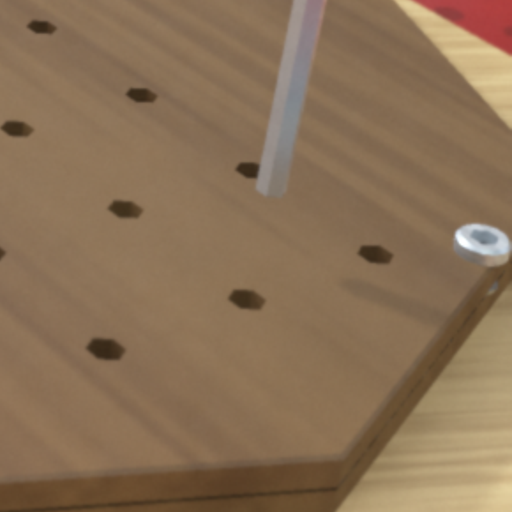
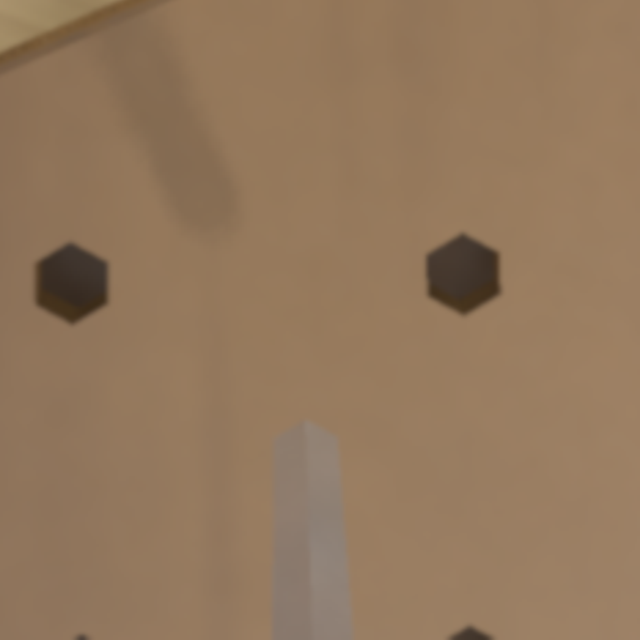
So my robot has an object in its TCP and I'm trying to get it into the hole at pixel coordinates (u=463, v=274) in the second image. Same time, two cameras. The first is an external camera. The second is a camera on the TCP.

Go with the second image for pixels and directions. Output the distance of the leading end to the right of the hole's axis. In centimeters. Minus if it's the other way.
-0.7
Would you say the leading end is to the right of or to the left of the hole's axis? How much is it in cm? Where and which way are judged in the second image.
Left, 0.7 cm
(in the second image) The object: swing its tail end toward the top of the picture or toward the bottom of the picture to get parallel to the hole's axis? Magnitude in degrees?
0°
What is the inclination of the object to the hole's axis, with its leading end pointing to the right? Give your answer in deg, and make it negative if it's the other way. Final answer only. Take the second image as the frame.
0
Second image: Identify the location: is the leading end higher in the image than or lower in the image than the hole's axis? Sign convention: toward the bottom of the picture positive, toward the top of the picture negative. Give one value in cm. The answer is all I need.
0.6
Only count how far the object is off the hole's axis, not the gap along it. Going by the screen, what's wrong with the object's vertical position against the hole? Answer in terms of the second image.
It's low
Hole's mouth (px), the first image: (247, 299)
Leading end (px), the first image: (270, 191)
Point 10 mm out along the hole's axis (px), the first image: (264, 212)
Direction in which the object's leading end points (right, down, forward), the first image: [-0.11, 0.87, 0.48]
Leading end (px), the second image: (305, 454)
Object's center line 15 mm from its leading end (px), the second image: (309, 566)
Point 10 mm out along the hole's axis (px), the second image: (479, 325)
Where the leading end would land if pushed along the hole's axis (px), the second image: (304, 411)
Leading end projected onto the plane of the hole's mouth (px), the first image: (258, 249)
